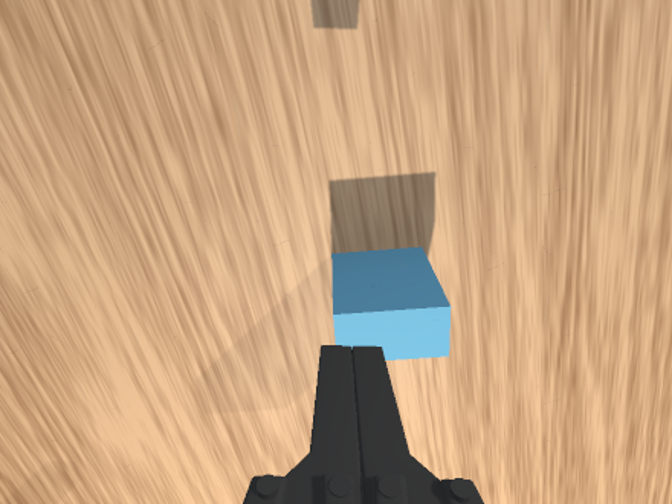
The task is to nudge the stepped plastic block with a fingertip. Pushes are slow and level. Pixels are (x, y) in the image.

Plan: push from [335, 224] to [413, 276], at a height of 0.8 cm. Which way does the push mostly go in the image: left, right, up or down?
right

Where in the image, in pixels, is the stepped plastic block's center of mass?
[383, 303]

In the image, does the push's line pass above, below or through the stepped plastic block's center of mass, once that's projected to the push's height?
Above it

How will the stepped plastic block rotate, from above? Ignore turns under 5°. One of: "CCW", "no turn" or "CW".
CW
